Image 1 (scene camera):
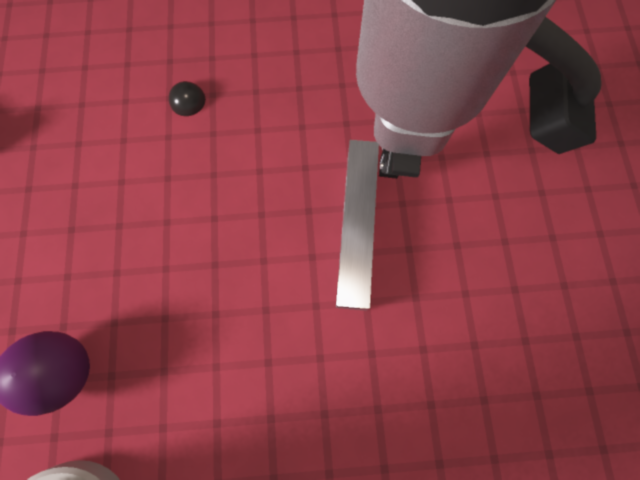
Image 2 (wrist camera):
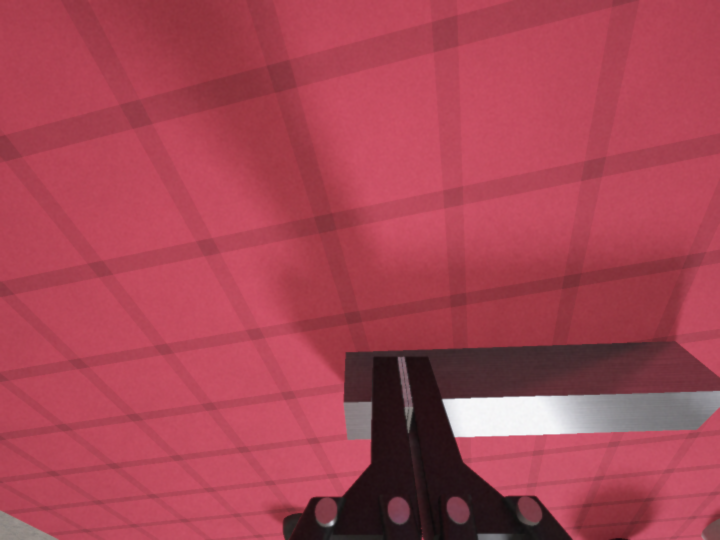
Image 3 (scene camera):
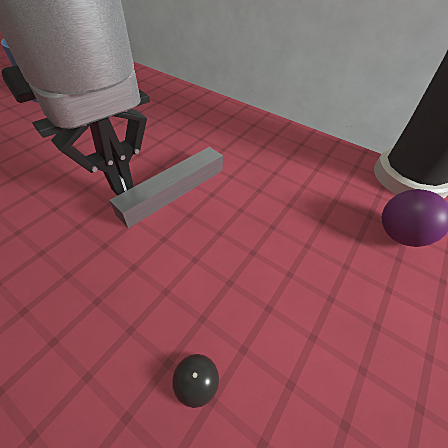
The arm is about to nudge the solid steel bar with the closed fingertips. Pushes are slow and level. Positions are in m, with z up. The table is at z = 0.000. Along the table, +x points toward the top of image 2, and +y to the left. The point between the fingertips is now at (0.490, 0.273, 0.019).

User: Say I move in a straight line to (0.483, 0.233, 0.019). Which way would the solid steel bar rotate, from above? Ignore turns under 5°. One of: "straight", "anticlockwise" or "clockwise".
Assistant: straight

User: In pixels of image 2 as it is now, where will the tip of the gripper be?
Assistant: (506, 383)
